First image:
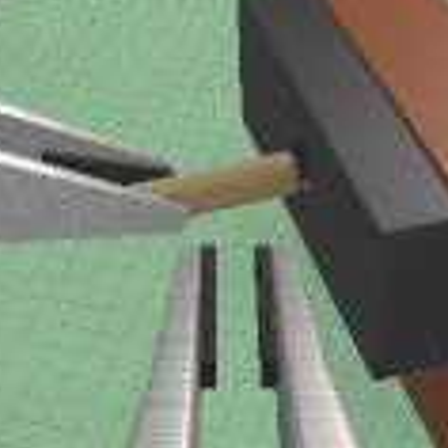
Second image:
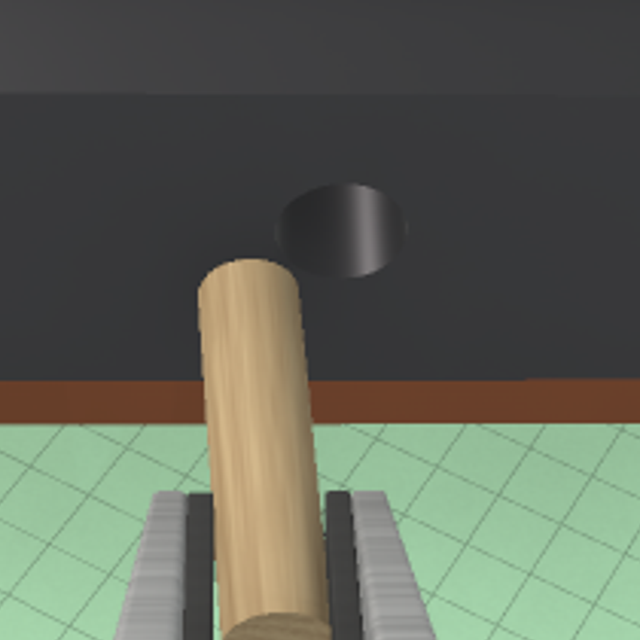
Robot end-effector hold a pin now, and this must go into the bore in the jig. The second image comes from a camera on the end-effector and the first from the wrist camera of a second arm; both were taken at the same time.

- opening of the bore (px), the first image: (303, 164)
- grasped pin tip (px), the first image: (290, 172)
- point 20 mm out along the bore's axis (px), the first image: (216, 180)
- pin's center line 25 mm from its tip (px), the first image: (186, 195)
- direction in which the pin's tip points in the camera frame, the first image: [0.94, -0.24, 0.24]
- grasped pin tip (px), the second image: (248, 294)
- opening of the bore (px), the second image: (341, 232)
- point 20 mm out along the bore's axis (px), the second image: (349, 394)
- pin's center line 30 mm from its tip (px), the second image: (269, 541)
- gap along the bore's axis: 0.4 mm
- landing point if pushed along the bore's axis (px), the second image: (248, 291)
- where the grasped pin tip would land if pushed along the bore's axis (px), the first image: (291, 172)
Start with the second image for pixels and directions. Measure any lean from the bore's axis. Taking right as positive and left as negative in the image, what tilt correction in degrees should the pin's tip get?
3°
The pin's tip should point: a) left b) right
b
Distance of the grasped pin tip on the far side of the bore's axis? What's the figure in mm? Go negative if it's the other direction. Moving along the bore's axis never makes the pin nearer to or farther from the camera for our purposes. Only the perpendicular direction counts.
7.8
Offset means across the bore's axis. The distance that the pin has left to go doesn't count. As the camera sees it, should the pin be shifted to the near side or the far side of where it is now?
the near side
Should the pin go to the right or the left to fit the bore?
It should go to the right.
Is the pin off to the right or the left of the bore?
It's off to the left.
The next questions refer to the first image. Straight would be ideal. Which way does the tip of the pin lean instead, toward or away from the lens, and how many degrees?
Away from the lens, 2°
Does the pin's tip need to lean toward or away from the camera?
It needs to lean toward the camera.
